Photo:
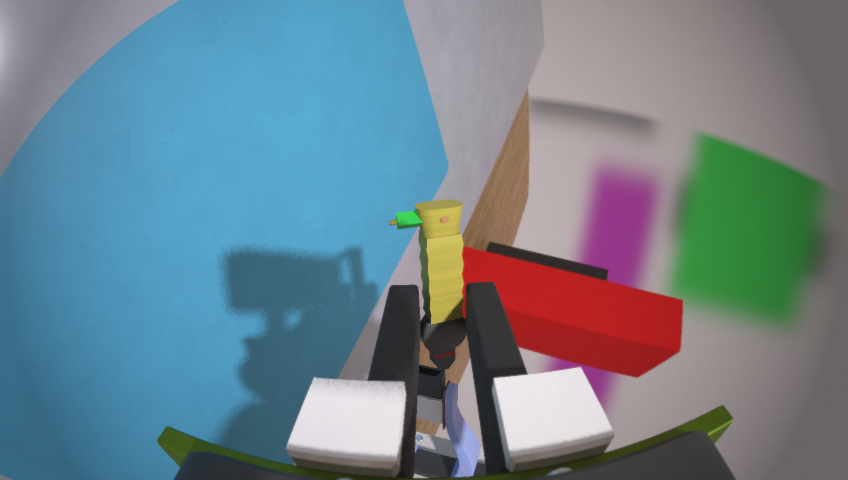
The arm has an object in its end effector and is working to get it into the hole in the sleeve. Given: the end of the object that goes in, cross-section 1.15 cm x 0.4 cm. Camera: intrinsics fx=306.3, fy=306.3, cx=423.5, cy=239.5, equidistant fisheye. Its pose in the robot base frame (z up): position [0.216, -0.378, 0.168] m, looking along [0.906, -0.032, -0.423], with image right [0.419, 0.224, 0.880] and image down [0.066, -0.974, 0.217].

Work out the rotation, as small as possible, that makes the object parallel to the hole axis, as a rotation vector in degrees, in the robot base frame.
[0, 0, -1]
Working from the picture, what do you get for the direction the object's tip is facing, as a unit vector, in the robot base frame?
[0.41, -0.91, 0.10]
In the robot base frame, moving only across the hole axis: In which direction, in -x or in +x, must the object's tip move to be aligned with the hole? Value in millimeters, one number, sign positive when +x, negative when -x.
2.7
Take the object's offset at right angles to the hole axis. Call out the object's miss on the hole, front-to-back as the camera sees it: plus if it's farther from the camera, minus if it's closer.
-6.8 mm
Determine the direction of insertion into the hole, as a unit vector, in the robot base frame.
[0.40, -0.91, 0.10]
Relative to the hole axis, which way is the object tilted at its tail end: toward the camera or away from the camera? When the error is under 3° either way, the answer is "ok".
ok
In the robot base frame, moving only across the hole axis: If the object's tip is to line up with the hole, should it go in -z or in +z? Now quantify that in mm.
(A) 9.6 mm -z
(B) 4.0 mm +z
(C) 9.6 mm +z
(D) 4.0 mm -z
A
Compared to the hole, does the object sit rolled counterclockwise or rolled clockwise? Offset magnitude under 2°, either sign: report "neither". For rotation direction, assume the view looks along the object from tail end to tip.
Counterclockwise
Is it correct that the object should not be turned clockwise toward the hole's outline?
No
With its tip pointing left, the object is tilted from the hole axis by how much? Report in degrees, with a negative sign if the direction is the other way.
0
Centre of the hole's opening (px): [428, 371]
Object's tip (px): [444, 368]
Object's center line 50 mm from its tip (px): [441, 267]
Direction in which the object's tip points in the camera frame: [0.06, 0.93, 0.36]
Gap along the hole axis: 8.4 mm
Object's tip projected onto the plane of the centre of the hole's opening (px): [444, 381]
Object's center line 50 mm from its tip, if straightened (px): [442, 266]
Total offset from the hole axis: 9.9 mm
